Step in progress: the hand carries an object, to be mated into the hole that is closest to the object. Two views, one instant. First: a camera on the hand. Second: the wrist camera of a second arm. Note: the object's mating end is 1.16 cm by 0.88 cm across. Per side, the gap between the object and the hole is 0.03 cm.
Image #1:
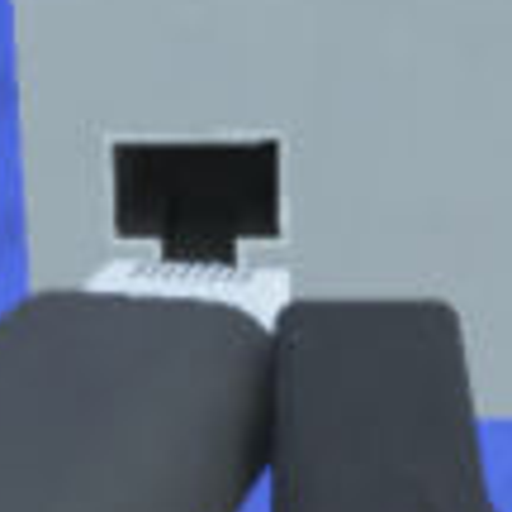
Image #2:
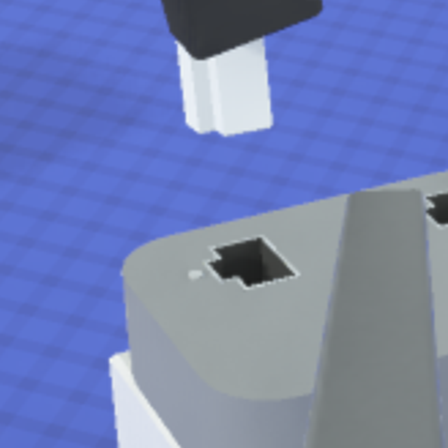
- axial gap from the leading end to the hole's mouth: 22.6 mm
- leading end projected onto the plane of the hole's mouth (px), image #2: [241, 273]

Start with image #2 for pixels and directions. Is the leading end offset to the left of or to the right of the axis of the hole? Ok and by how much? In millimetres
left, 1.7 mm
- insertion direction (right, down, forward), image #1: [0.07, -0.36, 0.93]
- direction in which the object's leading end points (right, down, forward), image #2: [0.07, 0.93, 0.37]
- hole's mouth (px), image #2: [254, 261]
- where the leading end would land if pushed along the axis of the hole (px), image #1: [226, 225]
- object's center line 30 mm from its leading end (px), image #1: [64, 470]

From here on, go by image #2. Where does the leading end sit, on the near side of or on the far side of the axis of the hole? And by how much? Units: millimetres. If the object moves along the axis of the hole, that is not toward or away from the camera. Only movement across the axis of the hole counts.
near side, 3.0 mm
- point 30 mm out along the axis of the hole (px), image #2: [242, 60]

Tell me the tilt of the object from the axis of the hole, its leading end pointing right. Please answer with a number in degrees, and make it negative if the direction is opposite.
+3
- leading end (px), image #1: [201, 314]
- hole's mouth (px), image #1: [196, 189]
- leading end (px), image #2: [232, 122]

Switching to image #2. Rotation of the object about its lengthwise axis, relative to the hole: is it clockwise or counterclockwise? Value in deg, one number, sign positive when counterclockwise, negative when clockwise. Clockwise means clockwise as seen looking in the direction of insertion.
-2
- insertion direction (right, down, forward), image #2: [0.00, 0.87, 0.50]
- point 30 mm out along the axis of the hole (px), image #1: [155, 307]
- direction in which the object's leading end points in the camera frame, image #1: [0.23, -0.34, 0.91]

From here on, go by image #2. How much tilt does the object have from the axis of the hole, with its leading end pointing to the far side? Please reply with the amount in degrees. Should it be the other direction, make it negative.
-9

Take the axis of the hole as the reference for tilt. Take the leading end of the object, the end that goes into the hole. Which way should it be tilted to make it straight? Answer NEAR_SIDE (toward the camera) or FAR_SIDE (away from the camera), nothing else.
FAR_SIDE

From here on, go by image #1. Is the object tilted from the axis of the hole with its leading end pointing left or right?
right

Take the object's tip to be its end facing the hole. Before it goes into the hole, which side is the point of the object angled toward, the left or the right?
It's angled toward the right.
